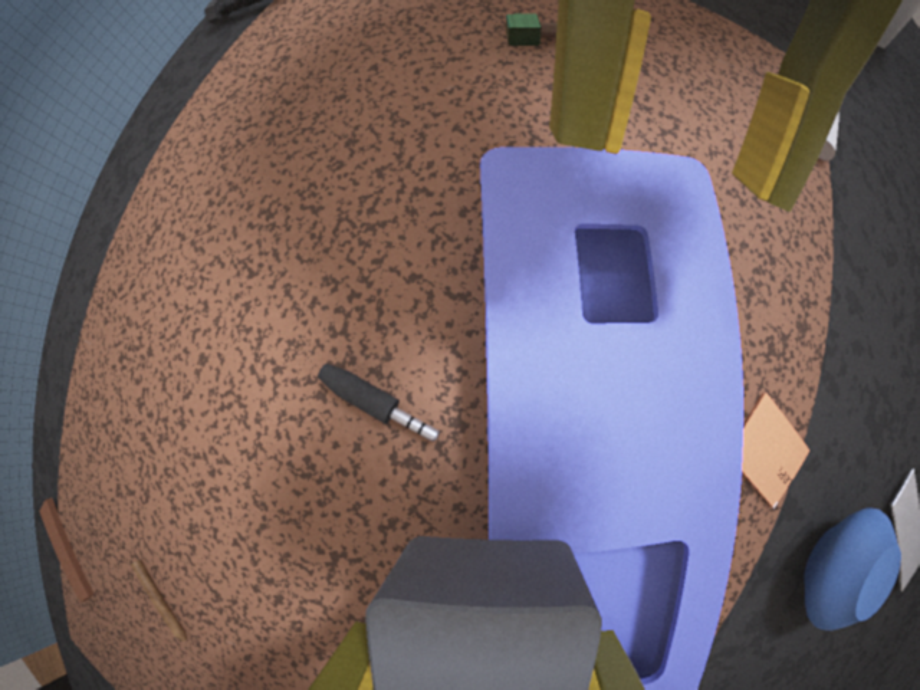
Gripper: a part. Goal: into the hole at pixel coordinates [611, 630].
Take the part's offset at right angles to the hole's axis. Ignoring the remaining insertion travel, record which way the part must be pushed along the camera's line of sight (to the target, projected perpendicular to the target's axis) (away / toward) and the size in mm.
Away, 13.9 mm

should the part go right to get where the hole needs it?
yes

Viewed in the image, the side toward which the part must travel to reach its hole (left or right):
Right

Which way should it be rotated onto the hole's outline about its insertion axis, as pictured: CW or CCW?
CCW

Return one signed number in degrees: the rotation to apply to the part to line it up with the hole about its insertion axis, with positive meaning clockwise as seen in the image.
-2
